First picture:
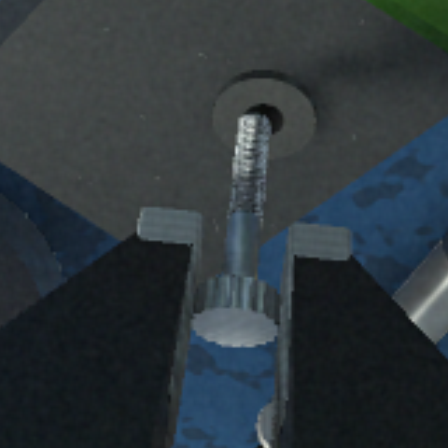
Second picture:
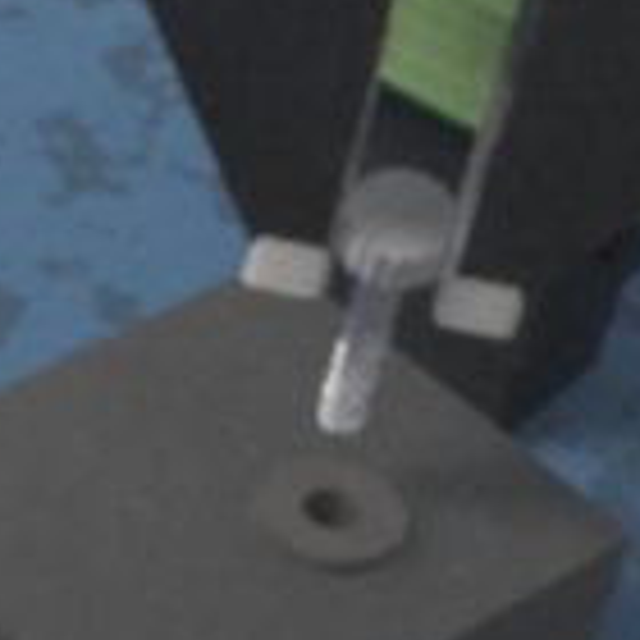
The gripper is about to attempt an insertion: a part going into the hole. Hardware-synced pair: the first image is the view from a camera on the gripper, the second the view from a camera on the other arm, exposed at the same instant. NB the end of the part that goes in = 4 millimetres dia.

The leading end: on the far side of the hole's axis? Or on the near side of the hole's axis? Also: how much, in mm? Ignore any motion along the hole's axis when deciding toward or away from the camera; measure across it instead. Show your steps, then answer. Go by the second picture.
The second picture: leading end at (340, 415), hole at (331, 508)
The first picture: leading end at (254, 122), hole at (263, 120)
Let g be the gap along the axis, d the offset away from the second picture's camera, and s the offset to the right in the second picture
s ≈ -1.4 mm
In the second picture it looks 8.2 mm out along the axis: 0.76 g + 0.65 d = 8.2
In the first picture it looks 0.4 mm out along the axis: 0.63 g - 0.78 d + 0.05 s = 0.4
Solving: g = 6.7 mm, d = 4.8 mm
Answer: far side, 4.8 mm

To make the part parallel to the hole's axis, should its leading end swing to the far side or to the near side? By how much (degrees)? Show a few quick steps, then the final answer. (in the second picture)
If it were straight, the part would be seen about 51° from end-on
It's seen about 38° from end-on
Its back end leans 51 - 38 = 13° to the near side, so its leading end points to the far side
Answer: near side, 13°
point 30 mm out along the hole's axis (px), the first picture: (246, 293)
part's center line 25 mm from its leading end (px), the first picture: (236, 306)
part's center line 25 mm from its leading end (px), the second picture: (395, 234)
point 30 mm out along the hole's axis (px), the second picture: (405, 238)
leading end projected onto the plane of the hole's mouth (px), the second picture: (325, 471)
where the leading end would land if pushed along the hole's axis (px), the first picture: (258, 89)
